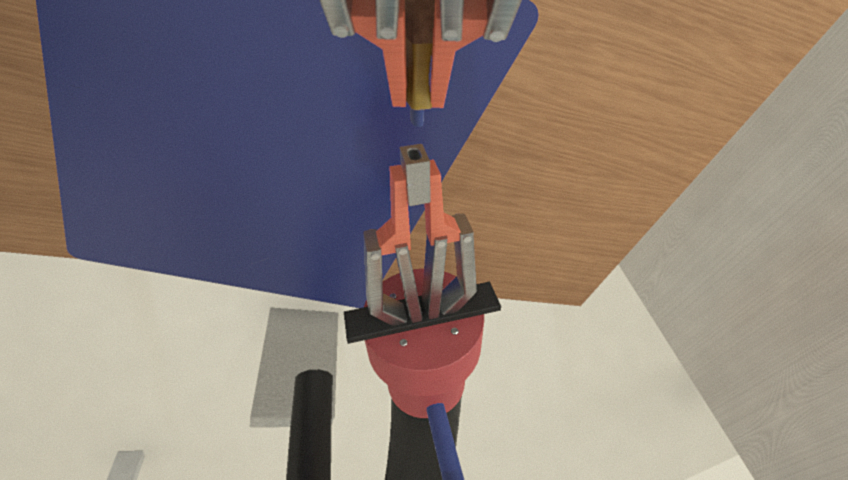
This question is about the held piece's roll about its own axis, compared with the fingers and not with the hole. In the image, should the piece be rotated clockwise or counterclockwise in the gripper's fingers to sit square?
clockwise
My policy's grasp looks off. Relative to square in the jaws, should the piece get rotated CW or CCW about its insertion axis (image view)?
CW
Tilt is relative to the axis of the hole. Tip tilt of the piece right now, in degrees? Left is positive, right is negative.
+3.5°
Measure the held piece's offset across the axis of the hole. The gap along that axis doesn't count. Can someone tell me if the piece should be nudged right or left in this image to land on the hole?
It should be nudged left.
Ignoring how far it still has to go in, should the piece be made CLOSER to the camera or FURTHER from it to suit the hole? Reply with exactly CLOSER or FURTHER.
CLOSER
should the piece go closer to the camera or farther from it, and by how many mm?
closer to the camera, 4.0 mm
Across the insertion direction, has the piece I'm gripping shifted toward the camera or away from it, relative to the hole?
It has shifted away from the camera.
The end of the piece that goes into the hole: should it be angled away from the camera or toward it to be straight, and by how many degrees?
Away from the camera, 3.4°
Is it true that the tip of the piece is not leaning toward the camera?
No
